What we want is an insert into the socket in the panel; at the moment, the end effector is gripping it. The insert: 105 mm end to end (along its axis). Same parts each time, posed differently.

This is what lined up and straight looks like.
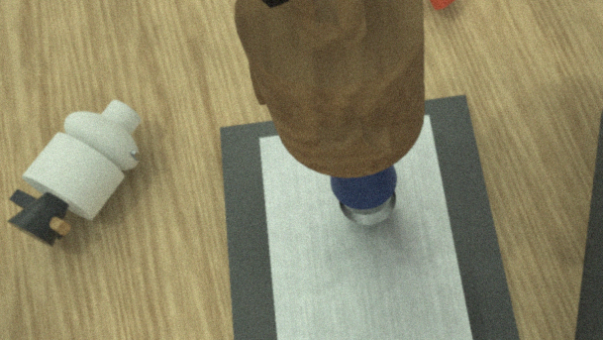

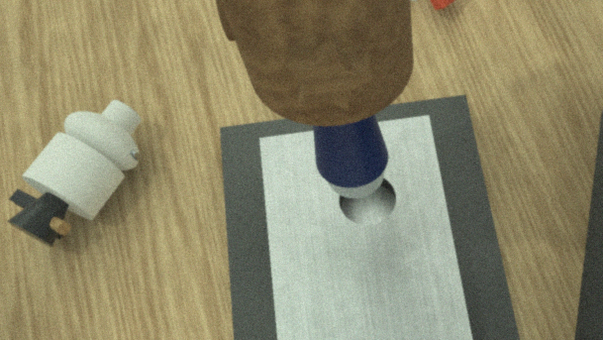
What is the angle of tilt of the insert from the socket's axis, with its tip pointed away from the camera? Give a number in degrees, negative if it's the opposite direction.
-7.4
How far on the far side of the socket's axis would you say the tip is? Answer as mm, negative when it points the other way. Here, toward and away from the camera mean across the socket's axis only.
-2.7
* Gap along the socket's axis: 20.4 mm

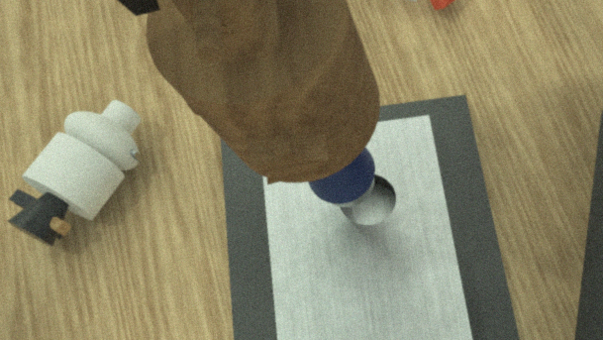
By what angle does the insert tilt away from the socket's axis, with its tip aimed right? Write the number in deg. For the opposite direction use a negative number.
8.2
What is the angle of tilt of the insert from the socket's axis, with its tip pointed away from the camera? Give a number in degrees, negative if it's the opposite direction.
3.2
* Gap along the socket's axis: 11.8 mm

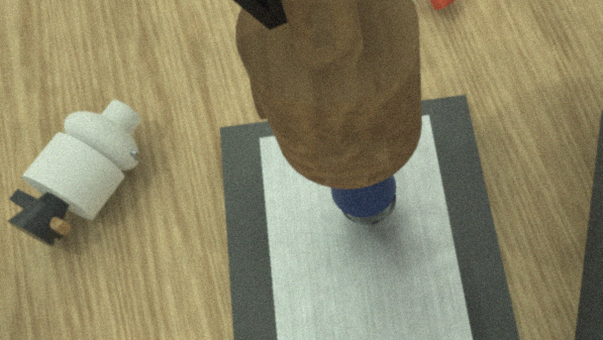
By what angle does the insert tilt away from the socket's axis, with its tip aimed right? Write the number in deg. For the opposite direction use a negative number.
0.5
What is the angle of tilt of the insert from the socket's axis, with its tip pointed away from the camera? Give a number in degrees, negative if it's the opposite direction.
0.3
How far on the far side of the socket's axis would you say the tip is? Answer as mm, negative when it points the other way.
-0.3
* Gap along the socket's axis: 0.2 mm

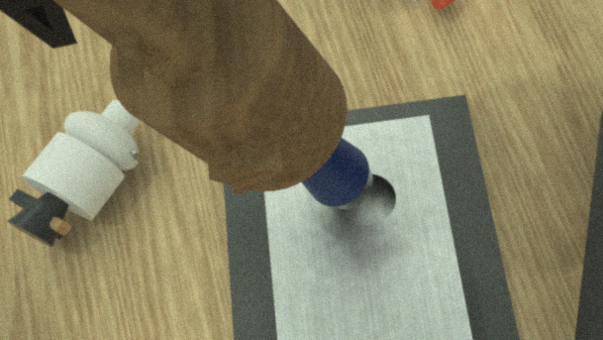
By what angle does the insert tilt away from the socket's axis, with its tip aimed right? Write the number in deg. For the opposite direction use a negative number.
18.0
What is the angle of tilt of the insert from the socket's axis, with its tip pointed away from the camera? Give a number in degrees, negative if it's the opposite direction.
1.6
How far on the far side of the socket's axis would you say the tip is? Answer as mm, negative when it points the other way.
3.0
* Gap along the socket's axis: 5.7 mm

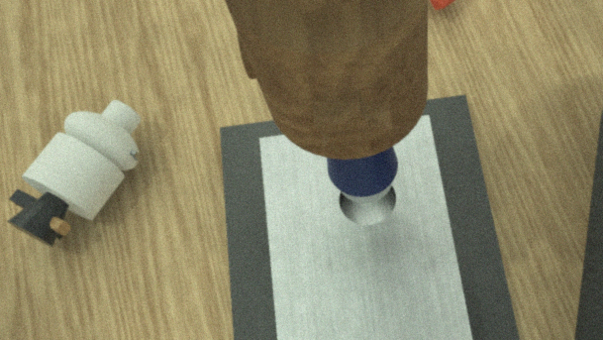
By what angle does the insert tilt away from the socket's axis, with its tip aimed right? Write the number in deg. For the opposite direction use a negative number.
0.0
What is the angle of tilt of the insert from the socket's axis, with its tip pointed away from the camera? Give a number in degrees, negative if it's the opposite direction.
0.0
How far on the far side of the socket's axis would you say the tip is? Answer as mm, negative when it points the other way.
-1.6
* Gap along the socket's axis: 15.5 mm

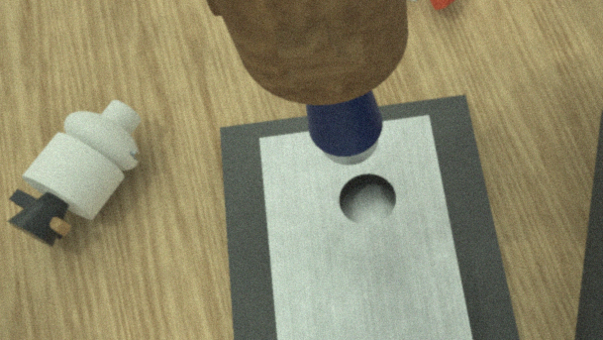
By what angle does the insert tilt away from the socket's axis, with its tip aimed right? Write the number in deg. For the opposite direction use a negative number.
0.9
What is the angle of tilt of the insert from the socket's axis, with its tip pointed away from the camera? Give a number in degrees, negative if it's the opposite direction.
-0.4
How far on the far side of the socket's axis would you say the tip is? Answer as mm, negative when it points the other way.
4.9
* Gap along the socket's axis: 27.0 mm

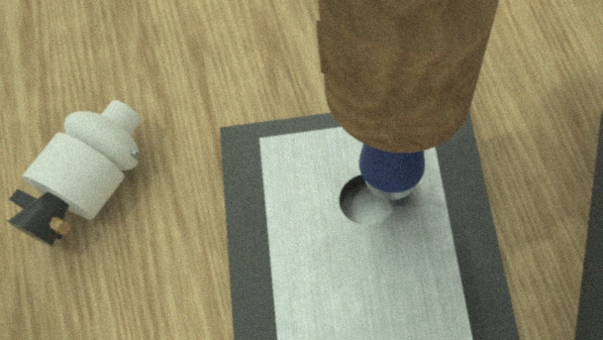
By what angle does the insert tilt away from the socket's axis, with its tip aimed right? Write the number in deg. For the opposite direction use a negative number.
-6.3
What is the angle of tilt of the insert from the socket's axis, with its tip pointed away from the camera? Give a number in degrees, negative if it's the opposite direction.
-1.0
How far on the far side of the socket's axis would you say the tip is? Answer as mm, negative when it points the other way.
3.8
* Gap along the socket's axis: 4.7 mm
